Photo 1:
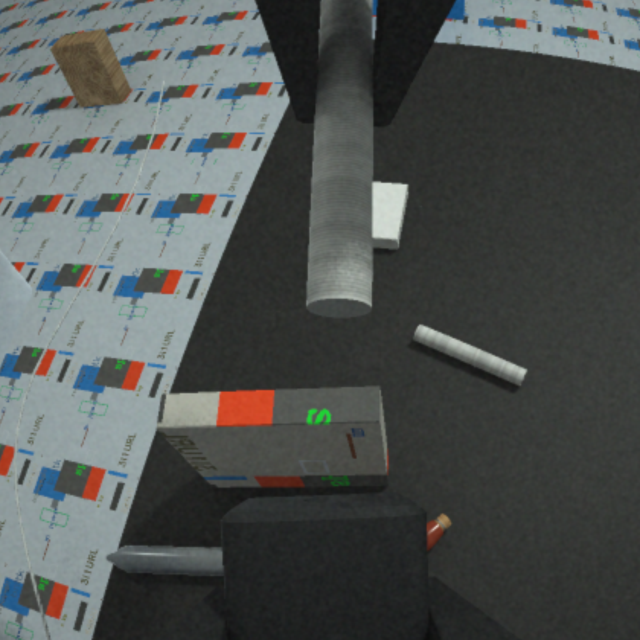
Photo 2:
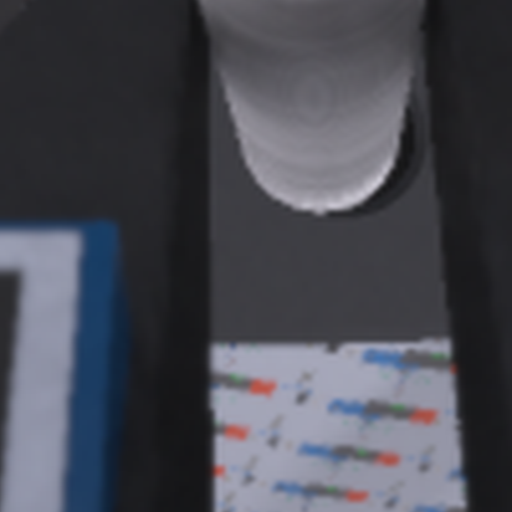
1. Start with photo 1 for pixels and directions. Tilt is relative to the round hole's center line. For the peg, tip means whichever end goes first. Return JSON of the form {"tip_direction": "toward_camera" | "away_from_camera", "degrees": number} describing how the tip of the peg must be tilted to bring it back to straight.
{"tip_direction": "away_from_camera", "degrees": 4}

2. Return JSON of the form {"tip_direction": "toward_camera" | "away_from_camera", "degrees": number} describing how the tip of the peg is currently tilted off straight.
{"tip_direction": "toward_camera", "degrees": 4}

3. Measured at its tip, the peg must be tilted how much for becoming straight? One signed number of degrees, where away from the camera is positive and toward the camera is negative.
+4°

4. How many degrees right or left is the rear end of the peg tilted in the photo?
4° right.

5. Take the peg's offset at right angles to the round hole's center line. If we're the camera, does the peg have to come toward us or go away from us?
away from us

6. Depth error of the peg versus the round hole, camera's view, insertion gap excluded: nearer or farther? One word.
nearer
